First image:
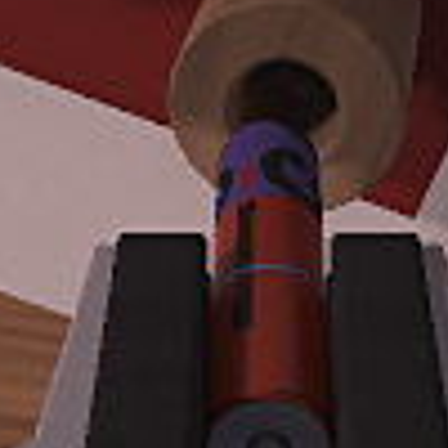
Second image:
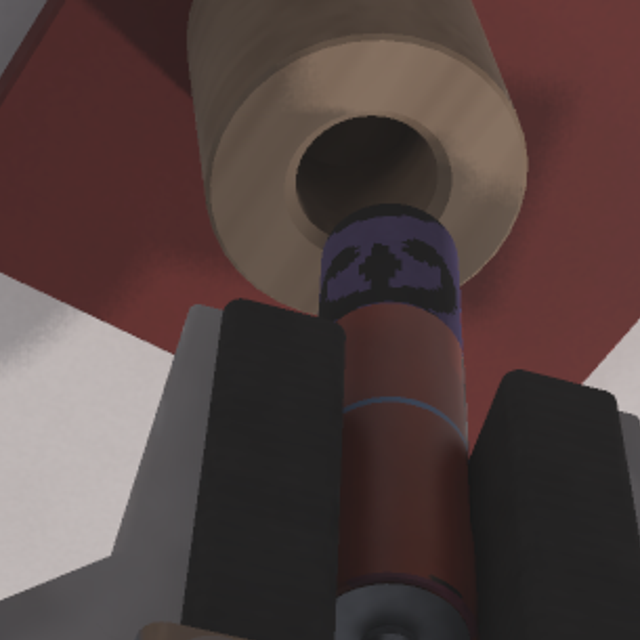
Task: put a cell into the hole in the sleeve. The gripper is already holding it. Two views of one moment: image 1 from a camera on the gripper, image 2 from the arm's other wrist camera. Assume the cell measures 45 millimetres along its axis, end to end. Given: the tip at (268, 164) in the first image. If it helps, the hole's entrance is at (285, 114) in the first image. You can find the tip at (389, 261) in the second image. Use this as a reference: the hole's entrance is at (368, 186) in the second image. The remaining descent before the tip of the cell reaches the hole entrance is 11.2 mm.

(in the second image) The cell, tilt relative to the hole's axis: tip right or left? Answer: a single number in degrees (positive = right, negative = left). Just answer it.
+7
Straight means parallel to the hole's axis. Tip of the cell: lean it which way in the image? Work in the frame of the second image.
Left
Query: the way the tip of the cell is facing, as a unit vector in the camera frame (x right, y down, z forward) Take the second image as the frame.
[0.00, -0.61, 0.79]
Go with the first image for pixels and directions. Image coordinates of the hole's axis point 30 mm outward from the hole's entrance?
(240, 265)
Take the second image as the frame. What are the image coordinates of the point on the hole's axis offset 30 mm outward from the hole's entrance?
(425, 407)
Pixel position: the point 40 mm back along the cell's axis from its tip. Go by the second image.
(389, 601)
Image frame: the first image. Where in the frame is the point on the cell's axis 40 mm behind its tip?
(268, 414)
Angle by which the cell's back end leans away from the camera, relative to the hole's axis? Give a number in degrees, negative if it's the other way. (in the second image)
-4
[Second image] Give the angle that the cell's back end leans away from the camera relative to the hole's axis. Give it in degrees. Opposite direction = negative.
-4
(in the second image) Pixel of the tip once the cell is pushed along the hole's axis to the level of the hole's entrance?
(370, 186)
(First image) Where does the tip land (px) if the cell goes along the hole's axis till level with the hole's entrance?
(283, 114)
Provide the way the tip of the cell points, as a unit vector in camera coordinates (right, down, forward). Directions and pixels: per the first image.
[0.00, -0.61, 0.79]
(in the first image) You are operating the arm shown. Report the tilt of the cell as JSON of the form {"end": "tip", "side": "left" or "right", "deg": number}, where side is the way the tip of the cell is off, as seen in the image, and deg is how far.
{"end": "tip", "side": "left", "deg": 8}
